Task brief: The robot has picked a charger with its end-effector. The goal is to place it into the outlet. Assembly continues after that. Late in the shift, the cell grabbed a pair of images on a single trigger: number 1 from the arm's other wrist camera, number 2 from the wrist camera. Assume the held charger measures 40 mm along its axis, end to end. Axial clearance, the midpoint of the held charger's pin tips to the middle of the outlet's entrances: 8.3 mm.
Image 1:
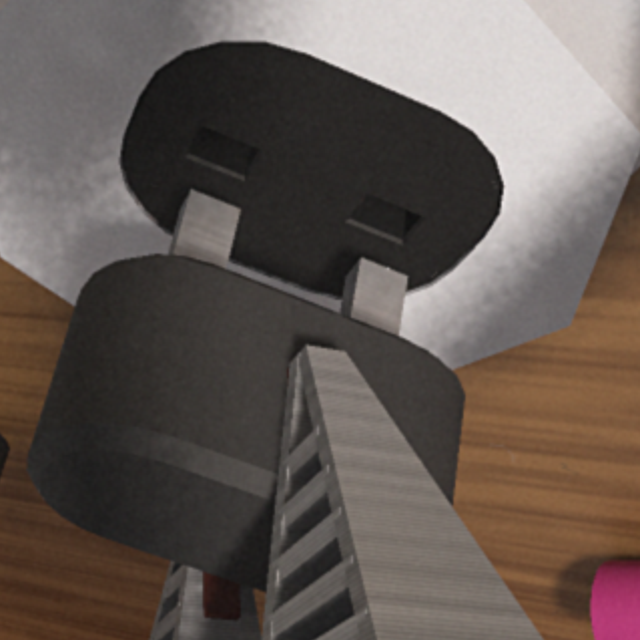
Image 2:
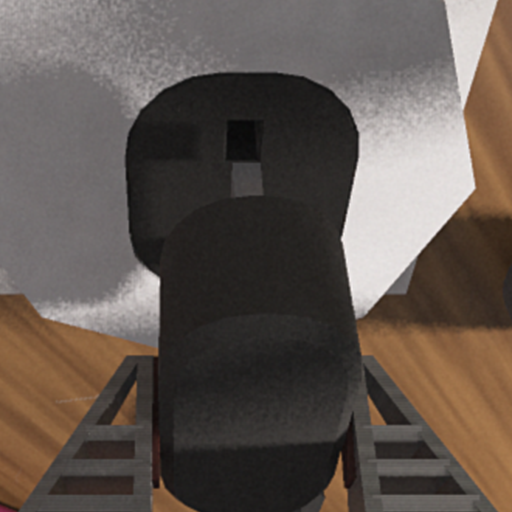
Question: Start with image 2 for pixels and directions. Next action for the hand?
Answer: It's lined up and straight, so slide it straight in.
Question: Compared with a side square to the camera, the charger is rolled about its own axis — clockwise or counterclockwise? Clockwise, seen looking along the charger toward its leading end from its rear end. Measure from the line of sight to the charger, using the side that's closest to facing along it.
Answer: clockwise
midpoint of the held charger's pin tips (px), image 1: [295, 240]
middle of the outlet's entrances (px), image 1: [305, 187]
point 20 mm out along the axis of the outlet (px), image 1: [278, 317]
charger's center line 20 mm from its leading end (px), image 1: [266, 377]
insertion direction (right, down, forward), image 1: [0.21, -0.87, 0.44]
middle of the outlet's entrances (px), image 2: [238, 198]
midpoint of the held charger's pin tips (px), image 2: [240, 234]
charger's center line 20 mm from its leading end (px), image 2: [246, 327]
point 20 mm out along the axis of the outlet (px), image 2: [244, 286]
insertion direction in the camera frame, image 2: [0.00, -0.81, 0.58]
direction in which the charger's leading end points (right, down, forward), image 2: [0.00, -0.81, 0.59]
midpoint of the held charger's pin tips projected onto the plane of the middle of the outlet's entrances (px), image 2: [238, 199]
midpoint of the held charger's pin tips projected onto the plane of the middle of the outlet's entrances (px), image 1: [306, 188]
